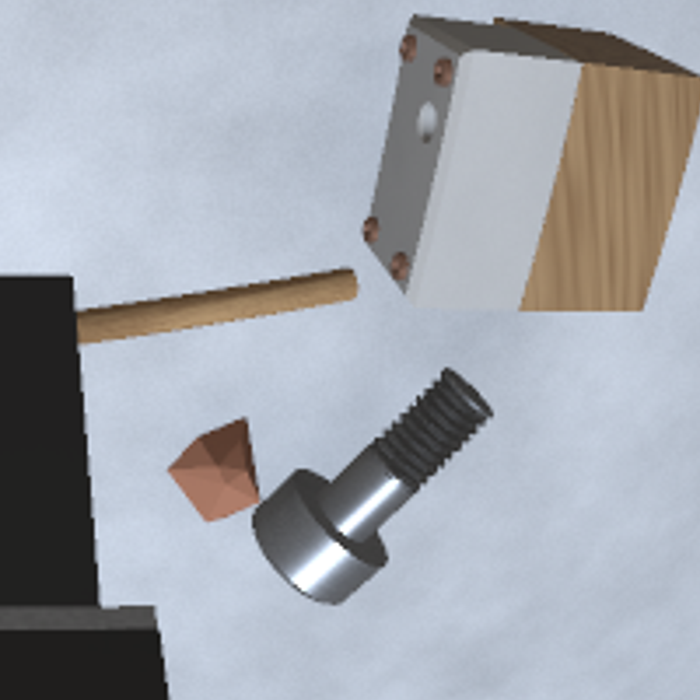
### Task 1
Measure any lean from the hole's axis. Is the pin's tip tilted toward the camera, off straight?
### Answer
No.

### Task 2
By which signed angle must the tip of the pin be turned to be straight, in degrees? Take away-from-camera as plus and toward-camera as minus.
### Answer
-3°

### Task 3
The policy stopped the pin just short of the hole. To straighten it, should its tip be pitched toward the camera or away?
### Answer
Its tip should be pitched toward the camera.

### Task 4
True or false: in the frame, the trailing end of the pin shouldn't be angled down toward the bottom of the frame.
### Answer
True

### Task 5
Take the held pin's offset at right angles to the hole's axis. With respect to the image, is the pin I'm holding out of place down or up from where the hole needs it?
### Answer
down

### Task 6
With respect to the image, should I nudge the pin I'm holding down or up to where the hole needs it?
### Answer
up

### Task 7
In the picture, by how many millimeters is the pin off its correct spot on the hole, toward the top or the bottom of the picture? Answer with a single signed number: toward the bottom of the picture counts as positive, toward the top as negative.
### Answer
+28.6 mm
